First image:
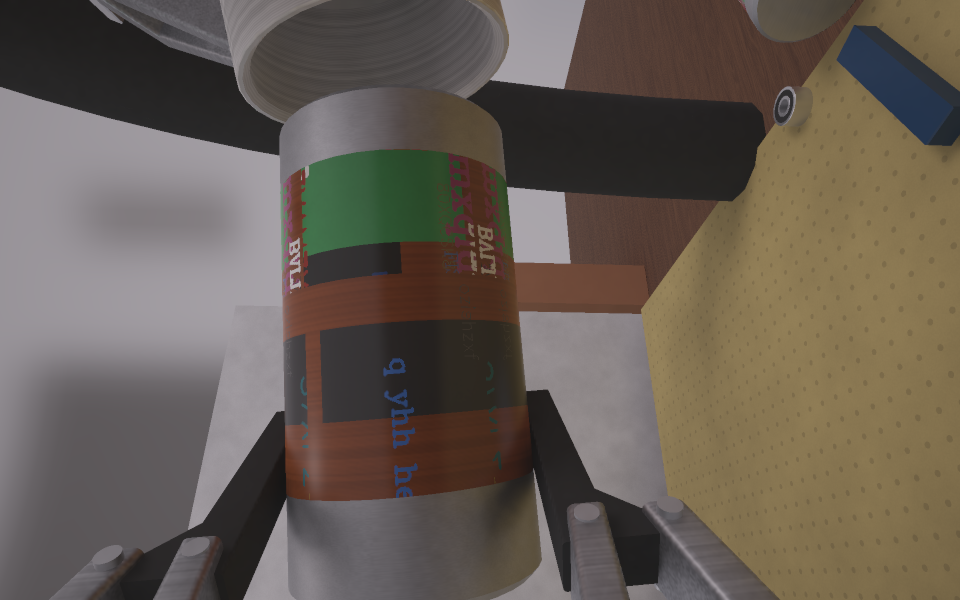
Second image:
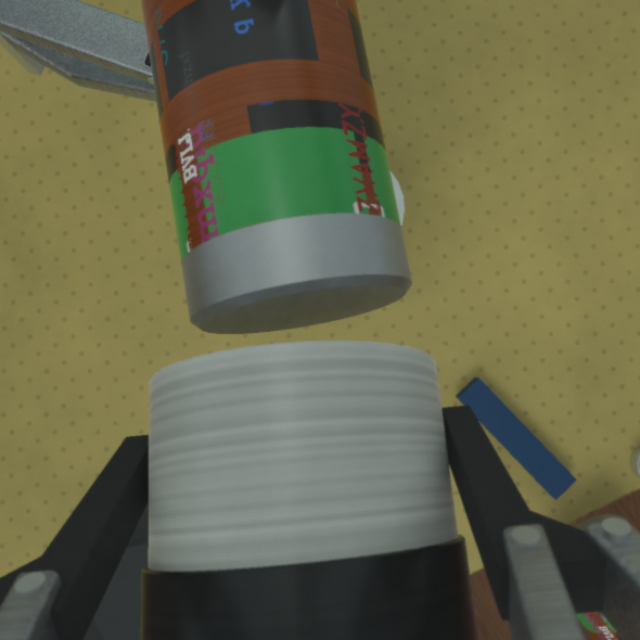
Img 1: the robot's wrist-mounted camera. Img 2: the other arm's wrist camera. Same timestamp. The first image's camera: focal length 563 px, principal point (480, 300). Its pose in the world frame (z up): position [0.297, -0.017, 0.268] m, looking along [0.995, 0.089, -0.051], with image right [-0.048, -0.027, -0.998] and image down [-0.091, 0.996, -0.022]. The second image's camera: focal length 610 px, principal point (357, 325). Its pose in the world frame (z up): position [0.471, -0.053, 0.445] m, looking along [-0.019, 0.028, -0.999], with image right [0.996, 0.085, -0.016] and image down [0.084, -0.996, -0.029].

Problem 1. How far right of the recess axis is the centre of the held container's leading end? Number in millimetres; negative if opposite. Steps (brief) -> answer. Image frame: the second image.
Leading end at (304, 312), recess at (296, 377)
Gap along the axis ≈ 17.2 mm
Pushed straight in, it lands at (309, 376)
Its miss has a component of 12.8 px right
Scale that way ≈ 3.91 px/mm
Offset = 12.8 / 3.91 = 3.3 mm
So: 3.3

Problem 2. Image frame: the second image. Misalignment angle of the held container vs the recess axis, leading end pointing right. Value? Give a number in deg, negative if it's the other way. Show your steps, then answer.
Leading end at (304, 312)
50 mm back along its center line: (273, 135)
If it were straight, that would be at (293, 146)
The difference has a component of 18.9 px left
At about 3.58 px/mm, that's 18.9 / 3.58 = 5.3 mm
Its back end leans asin(5.3 / 50) = 6° that way, so its leading end points right
So: 6

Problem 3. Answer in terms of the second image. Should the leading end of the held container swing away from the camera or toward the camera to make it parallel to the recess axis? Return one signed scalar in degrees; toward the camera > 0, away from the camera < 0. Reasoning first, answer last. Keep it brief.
Leading end at (304, 312)
50 mm back along its center line: (273, 135)
If it were straight, that would be at (293, 146)
The difference has a component of 14.6 px toward the camera
At about 2.04 px/mm, that's 14.6 / 2.04 = 7.2 mm
Its back end leans asin(7.2 / 50) = 8° that way, so its leading end points away from the camera
So: 8
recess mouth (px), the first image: (379, 74)
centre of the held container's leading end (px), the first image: (393, 140)
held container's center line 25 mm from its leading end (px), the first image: (399, 228)
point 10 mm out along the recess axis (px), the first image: (387, 109)
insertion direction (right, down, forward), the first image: [-0.23, -0.97, 0.08]
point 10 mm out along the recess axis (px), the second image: (294, 339)
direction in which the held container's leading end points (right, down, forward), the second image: [0.18, 0.98, -0.12]
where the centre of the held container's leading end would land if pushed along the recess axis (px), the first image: (380, 80)
